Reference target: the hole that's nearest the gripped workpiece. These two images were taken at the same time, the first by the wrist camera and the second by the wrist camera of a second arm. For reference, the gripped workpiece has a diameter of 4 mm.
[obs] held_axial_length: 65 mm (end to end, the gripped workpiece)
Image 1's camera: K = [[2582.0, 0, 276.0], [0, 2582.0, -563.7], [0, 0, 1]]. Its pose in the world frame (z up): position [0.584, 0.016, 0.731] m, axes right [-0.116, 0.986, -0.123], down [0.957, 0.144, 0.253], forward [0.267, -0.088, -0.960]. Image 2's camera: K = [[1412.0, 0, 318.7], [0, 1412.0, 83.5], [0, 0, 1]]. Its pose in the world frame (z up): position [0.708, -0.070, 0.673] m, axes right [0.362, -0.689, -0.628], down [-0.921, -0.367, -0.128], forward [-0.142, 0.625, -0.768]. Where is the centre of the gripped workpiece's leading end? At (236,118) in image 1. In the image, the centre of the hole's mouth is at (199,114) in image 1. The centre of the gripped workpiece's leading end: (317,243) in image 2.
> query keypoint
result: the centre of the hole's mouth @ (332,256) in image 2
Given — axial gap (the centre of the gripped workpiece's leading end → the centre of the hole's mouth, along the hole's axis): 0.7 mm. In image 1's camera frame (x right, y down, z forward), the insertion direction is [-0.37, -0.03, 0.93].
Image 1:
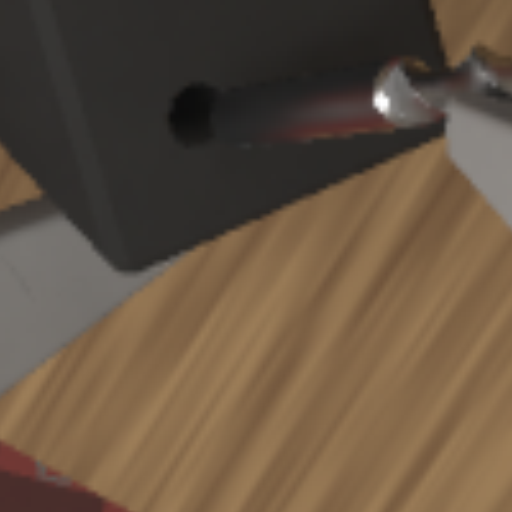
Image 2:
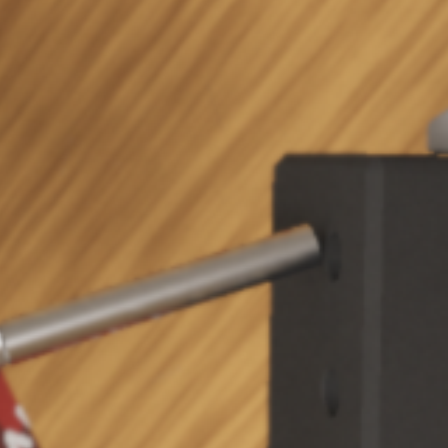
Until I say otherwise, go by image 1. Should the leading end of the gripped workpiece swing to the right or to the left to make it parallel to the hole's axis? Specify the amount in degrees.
1 deg right
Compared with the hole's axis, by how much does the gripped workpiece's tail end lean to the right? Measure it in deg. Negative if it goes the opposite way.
1
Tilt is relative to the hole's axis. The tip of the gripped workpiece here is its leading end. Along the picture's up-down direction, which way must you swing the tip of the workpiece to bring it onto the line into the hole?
Upward
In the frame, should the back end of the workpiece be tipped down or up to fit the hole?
down
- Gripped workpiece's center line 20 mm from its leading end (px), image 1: (348,100)
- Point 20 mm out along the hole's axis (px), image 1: (309,205)
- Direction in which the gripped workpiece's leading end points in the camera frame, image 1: [-0.36, 0.29, 0.89]
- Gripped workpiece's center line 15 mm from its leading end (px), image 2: (159,293)
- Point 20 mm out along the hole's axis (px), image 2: (112,257)
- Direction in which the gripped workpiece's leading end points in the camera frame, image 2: [0.93, -0.27, 0.24]
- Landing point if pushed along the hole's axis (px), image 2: (324,243)
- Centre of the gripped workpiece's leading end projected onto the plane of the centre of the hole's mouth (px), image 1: (232,115)
